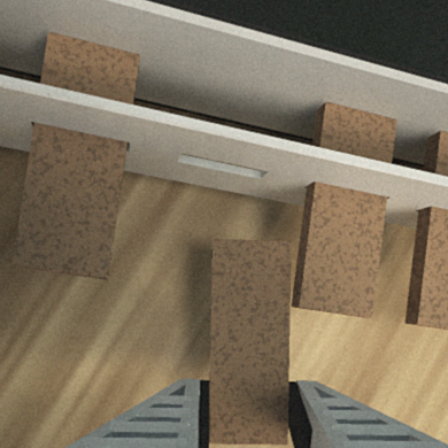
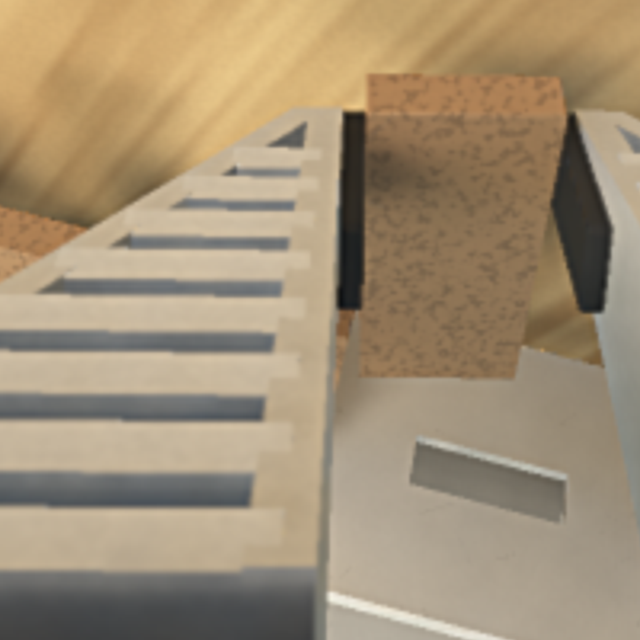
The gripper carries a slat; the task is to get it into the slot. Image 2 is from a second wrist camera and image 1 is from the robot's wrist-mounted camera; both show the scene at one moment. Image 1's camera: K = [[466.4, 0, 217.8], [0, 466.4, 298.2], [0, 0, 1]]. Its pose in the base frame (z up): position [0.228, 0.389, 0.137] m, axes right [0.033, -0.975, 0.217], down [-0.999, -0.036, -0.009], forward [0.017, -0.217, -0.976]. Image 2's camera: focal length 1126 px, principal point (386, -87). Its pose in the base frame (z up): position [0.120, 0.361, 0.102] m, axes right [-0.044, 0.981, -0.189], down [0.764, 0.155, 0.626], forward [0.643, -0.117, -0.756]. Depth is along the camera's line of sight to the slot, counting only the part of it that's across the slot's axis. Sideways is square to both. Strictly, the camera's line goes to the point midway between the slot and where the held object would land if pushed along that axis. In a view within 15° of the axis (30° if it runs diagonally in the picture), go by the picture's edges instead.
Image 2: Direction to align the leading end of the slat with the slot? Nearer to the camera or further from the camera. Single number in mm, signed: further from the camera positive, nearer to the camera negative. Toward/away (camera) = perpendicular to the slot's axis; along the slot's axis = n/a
-3
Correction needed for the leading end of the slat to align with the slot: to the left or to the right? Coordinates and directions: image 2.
right
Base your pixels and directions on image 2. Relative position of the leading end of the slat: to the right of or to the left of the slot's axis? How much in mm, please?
left, 11 mm
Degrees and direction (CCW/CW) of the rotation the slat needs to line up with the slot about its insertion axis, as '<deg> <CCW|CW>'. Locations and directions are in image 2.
11 CW
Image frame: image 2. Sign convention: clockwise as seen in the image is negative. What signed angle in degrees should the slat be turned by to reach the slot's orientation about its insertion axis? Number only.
-11
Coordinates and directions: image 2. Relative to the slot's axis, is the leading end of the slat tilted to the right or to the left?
right
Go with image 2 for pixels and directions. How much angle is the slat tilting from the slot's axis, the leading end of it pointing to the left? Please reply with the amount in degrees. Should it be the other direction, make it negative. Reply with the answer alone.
-7
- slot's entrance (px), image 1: (222, 166)
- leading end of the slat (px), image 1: (251, 241)
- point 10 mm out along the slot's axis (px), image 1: (216, 212)
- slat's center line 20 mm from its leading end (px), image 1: (249, 328)
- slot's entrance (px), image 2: (489, 479)
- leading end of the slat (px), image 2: (436, 359)
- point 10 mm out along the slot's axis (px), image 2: (507, 442)
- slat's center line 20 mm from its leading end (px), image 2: (447, 259)
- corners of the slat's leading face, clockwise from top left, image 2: (359, 338), (510, 340), (514, 379), (359, 378)
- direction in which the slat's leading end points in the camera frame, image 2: [-0.03, 0.77, 0.64]
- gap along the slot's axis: 14 mm
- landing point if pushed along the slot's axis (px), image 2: (416, 413)
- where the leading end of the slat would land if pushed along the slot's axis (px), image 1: (259, 182)
